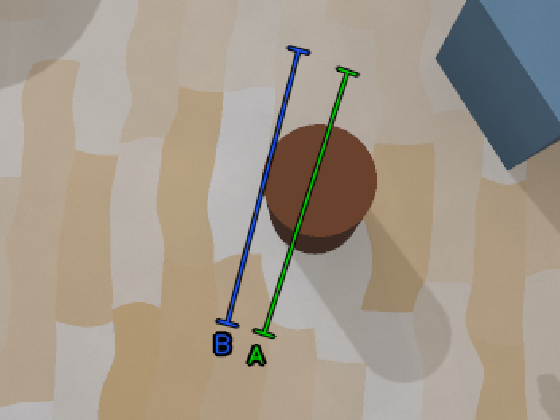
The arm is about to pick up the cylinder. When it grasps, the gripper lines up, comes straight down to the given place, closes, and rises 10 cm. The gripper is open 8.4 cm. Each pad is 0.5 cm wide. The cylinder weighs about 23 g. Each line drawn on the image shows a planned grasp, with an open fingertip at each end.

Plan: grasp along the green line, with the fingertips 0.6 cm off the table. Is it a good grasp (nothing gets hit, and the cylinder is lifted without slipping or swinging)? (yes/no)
yes
